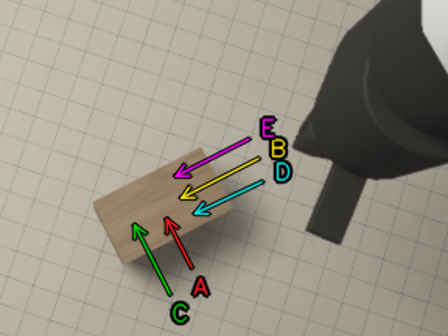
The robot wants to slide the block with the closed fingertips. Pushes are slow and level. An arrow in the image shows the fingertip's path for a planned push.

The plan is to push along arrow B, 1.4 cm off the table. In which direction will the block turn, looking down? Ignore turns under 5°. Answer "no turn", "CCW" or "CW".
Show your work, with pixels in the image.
The push goes from (258, 158) to (181, 198).
In the image, it goes mostly left.
The center of mass is at (159, 208).
The push's line passes through the center of mass.
Pushing left, through the center of mass, slides it with almost no turn.
Answer: no turn
